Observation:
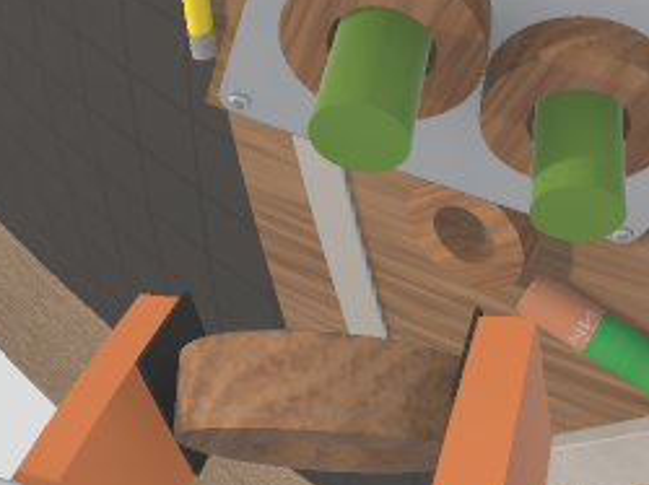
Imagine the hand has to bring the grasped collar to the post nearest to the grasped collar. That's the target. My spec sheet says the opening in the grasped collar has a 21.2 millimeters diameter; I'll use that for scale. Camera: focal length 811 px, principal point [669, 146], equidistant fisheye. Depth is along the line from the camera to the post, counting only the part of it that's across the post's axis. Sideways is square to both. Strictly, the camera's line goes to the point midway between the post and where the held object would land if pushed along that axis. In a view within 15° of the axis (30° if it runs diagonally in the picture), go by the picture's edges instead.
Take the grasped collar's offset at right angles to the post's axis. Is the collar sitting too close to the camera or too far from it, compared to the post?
Too close
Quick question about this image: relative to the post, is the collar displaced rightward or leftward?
It's displaced rightward.
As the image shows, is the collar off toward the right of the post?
Yes
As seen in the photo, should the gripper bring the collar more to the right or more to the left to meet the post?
It should bring it more to the left.
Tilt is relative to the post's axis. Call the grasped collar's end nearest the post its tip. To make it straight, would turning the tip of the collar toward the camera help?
No
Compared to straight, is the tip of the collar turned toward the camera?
Yes
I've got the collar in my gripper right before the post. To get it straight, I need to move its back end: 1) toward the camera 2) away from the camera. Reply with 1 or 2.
1
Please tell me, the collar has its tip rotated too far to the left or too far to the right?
Too far to the left.
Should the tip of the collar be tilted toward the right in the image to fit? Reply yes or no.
yes
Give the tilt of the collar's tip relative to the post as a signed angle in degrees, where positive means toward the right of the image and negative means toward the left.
-6.1°
